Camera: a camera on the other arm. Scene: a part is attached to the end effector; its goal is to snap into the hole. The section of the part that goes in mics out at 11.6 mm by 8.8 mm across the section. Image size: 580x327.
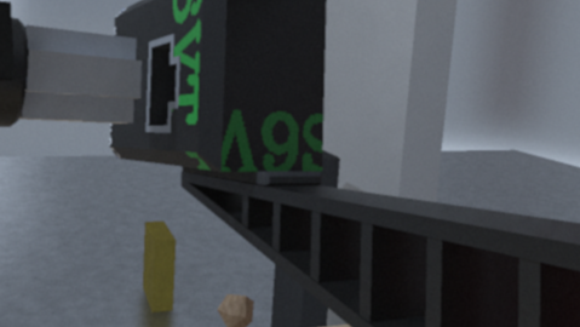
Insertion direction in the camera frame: [0.86, 0.05, 0.52]
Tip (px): (127, 82)
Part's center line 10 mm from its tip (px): (56, 76)
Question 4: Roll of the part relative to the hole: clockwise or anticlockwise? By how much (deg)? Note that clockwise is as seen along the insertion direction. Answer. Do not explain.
0°
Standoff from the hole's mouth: 5 mm
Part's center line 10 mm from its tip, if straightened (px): (56, 76)
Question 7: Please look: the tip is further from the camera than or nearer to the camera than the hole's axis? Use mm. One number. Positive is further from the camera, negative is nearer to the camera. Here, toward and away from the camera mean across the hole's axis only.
0
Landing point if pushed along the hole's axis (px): (159, 85)
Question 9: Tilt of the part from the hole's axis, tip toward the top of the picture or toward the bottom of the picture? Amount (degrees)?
0°
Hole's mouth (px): (159, 85)
